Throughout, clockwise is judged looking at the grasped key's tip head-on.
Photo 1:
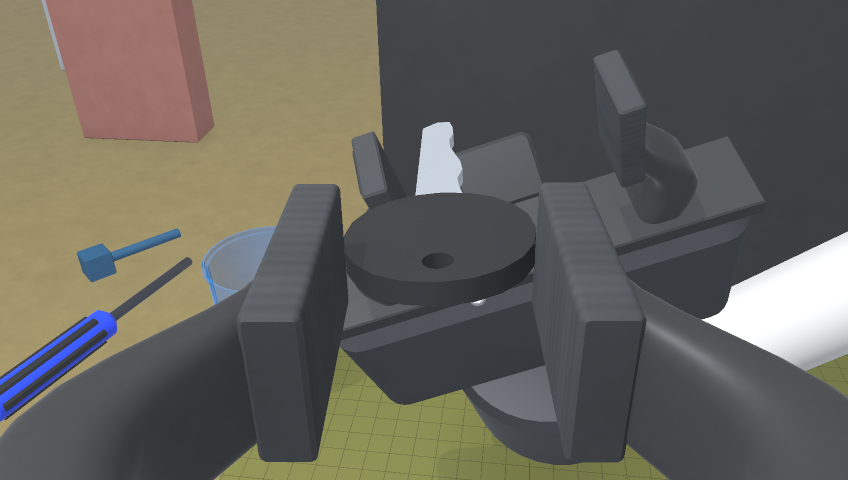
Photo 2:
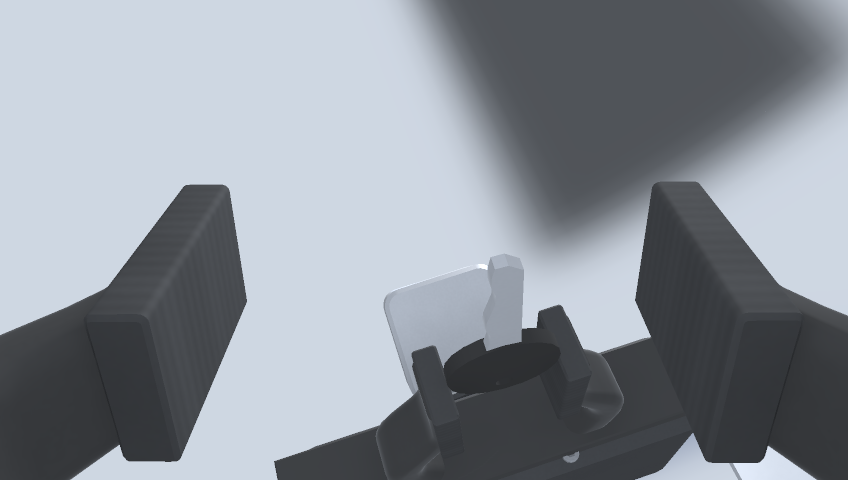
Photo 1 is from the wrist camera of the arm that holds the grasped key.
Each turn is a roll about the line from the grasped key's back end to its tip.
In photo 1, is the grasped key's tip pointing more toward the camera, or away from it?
Away
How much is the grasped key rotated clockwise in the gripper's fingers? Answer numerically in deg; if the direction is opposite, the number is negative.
3
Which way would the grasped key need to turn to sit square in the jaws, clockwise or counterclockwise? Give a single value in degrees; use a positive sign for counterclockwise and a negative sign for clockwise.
3
